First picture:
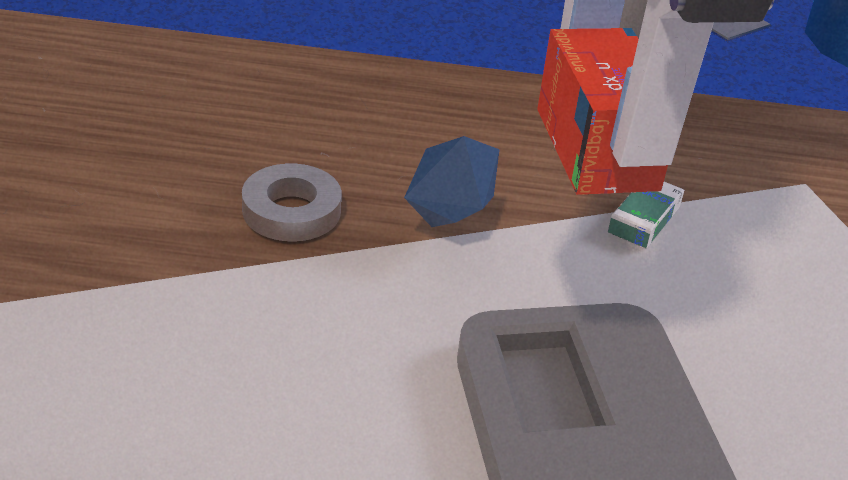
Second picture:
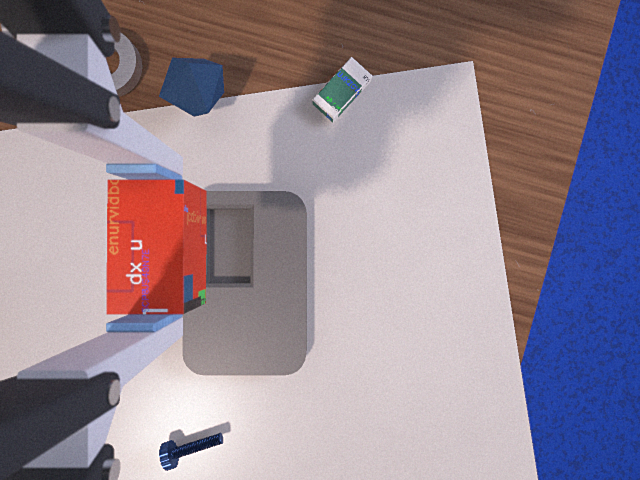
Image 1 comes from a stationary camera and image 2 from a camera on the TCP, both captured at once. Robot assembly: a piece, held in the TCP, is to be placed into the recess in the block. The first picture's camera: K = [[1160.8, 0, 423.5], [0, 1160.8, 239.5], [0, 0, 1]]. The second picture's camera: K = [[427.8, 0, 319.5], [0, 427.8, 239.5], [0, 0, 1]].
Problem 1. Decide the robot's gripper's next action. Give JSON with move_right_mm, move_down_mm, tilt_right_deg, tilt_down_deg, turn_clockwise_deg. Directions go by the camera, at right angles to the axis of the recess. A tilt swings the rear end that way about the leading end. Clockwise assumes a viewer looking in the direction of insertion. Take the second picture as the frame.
{"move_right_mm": 0.4, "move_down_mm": -0.4, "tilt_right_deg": 0, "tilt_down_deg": 0, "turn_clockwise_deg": 0}
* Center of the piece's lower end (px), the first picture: (596, 148)
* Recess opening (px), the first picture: (550, 373)
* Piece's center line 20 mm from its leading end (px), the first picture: (610, 81)
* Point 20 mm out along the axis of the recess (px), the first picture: (560, 325)
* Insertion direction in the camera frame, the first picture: [-0.08, 0.78, 0.62]
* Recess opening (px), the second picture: (227, 245)
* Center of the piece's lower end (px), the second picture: (174, 246)
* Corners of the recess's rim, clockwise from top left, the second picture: (205, 208), (250, 208), (249, 283), (205, 283)
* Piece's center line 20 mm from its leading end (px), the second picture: (151, 246)
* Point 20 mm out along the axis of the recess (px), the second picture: (218, 245)
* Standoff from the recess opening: 82.4 mm
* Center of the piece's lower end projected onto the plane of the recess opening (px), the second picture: (226, 246)
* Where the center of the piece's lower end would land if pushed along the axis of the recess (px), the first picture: (549, 374)

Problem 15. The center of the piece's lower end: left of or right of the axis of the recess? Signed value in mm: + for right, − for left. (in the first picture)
-0.2

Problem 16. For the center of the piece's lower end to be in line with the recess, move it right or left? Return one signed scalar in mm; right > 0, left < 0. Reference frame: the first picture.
0.2
